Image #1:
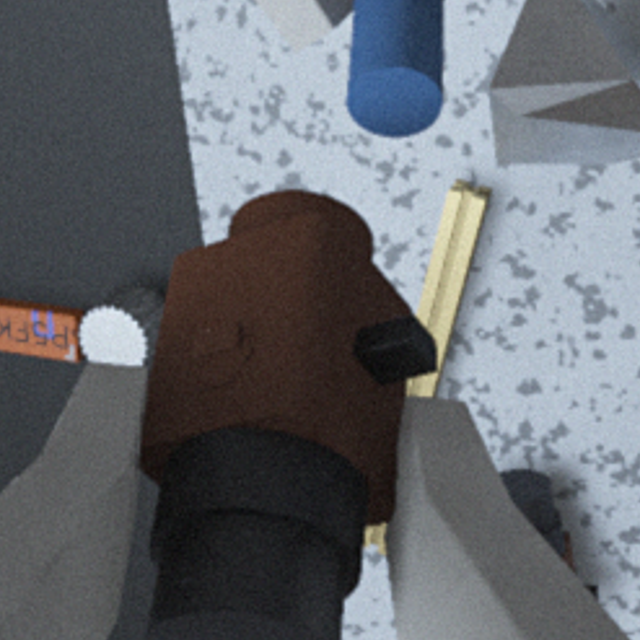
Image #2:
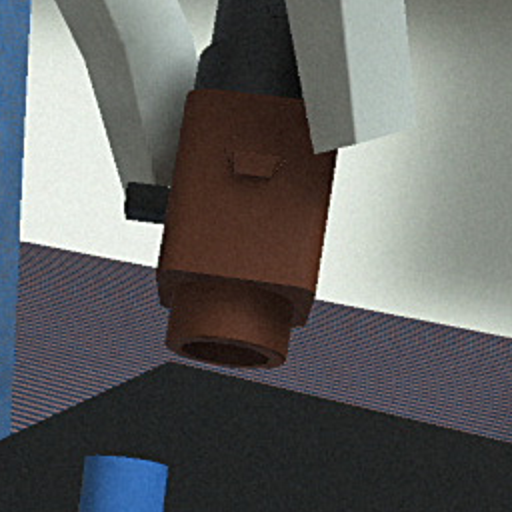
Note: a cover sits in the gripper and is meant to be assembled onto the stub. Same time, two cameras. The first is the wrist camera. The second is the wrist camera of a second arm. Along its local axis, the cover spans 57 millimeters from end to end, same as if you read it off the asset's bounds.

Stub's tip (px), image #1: x=394, y=103
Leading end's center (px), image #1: x=301, y=237
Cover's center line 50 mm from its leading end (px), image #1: x=249, y=596
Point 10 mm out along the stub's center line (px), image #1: x=391, y=157
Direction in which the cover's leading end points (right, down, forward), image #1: [0.14, -0.75, 0.64]
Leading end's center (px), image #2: x=224, y=354
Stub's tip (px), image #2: x=126, y=462
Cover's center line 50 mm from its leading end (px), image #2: x=274, y=47
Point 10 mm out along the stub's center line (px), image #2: x=134, y=397
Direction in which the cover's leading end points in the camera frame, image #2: [-0.18, 0.98, -0.13]
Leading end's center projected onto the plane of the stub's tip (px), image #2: x=211, y=472
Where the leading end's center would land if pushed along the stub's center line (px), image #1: x=311, y=137

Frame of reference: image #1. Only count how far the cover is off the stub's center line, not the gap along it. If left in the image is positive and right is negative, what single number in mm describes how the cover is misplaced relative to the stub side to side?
+10.6 mm

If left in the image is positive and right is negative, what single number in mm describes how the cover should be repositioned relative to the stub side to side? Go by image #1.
-10.6 mm

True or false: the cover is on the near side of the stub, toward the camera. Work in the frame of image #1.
False

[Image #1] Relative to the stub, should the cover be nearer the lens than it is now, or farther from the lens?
Nearer

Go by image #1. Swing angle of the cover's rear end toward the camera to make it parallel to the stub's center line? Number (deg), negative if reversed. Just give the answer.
+2

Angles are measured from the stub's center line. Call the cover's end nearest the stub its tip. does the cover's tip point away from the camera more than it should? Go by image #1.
no

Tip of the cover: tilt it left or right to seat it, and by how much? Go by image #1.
Left by 2°

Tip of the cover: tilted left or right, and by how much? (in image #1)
Right by 2°
